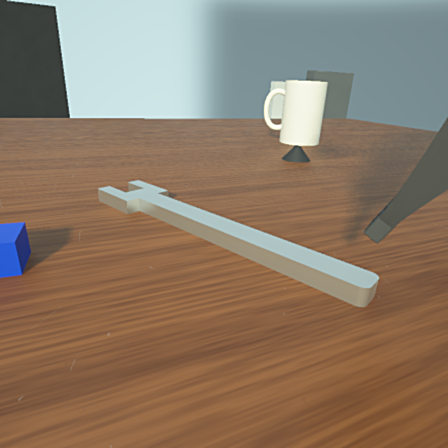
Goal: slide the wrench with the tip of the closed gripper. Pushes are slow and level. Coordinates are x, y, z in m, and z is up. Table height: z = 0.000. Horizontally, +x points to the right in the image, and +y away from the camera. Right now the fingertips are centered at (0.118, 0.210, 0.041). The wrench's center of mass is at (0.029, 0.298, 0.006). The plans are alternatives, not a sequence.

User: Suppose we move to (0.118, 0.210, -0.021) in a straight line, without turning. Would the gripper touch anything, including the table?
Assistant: Yes.

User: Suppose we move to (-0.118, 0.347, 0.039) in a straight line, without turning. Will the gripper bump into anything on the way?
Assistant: No.

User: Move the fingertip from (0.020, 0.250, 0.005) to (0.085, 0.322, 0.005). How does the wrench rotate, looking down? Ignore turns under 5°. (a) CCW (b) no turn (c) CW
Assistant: a

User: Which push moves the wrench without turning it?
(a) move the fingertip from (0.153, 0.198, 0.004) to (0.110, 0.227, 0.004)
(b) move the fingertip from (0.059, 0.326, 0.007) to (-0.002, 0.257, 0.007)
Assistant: (a)

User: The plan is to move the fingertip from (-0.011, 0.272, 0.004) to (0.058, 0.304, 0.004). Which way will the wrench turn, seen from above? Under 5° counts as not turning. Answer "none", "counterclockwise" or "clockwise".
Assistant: counterclockwise

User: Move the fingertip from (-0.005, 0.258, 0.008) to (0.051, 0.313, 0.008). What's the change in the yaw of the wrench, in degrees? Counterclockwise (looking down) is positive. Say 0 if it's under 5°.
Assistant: 19

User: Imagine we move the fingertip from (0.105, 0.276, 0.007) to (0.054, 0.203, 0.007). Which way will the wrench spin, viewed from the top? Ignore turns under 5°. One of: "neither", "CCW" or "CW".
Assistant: CW

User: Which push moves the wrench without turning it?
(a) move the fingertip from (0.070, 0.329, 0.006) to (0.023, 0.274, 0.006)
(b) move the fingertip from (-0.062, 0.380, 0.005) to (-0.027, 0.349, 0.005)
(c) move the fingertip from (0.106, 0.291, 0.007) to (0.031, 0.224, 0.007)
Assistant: (b)

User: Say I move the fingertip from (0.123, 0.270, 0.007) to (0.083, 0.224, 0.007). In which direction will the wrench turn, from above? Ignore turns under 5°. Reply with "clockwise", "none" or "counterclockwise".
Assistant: clockwise

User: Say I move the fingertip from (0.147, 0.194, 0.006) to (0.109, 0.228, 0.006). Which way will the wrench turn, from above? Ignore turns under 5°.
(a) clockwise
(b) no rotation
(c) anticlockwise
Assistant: b

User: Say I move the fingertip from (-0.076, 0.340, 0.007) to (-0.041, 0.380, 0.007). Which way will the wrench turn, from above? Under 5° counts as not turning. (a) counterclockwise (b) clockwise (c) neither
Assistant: b
